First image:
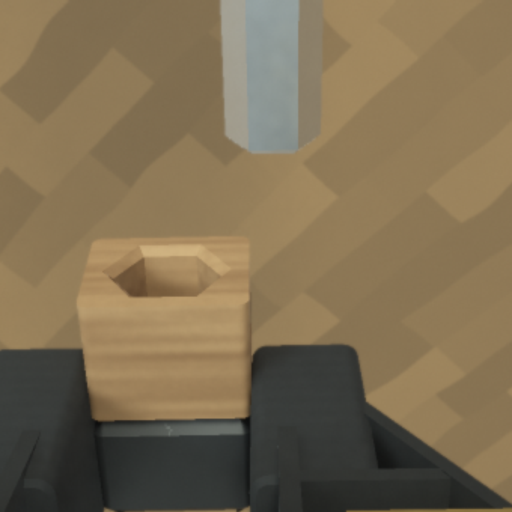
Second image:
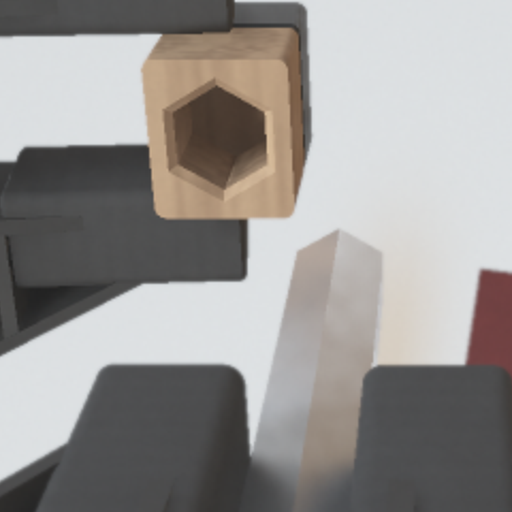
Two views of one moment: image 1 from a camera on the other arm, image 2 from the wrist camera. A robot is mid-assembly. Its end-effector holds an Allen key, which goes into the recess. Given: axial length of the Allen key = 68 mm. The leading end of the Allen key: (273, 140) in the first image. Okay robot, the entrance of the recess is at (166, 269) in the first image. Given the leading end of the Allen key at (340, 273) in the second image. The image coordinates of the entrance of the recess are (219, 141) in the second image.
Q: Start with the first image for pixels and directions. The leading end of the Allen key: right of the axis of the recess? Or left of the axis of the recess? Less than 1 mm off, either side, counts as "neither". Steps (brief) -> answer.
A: Tip at (273, 140), recess at (166, 269)
Gap along the axis ≈ 7.5 mm
Pushed straight in, it lands at (273, 214)
Its miss has a component of 108.9 px right
Scale that way ≈ 10.74 px/mm
Offset = 108.9 / 10.74 = 10.1 mm
Final answer: Right
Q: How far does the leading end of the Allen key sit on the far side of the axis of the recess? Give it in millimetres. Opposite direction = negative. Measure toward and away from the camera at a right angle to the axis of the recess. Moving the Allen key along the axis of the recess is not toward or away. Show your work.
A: The first image: tip at (273, 140), recess at (166, 269)
The second image: tip at (340, 273), recess at (219, 141)
Let g be the gap along the axis, d the offset away from the first image's camera, and s the offset to the right in the first image
s ≈ 10.1 mm
In the first image it looks 11.3 mm out along the axis: 0.89 g + 0.46 d - 0.03 s = 11.3
In the second image it looks 14.3 mm across the axis (right is positive): 0.88 d + 0.47 s = 14.3
Solving: g = 7.4 mm, d = 10.9 mm
Final answer: 10.9
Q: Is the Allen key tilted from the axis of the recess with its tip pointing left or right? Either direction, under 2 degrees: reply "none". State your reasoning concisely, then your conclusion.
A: Tip at (273, 140)
10 mm back along its center line: (272, 29)
If it were straight, that would be at (272, 29)
The difference has a component of 0.0 px left
At about 11.39 px/mm, that's 0.0 / 11.39 = 0.0 mm
Its back end leans asin(0.0 / 10) = 0° that way
Final answer: none
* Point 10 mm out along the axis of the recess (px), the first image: (158, 162)
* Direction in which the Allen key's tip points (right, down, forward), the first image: [0.02, 0.81, 0.59]
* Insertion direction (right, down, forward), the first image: [0.02, 0.81, 0.59]
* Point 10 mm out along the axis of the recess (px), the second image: (204, 176)
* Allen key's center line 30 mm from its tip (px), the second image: (317, 427)
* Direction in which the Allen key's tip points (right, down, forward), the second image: [0.02, -0.54, 0.84]
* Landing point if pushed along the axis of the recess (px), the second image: (345, 243)
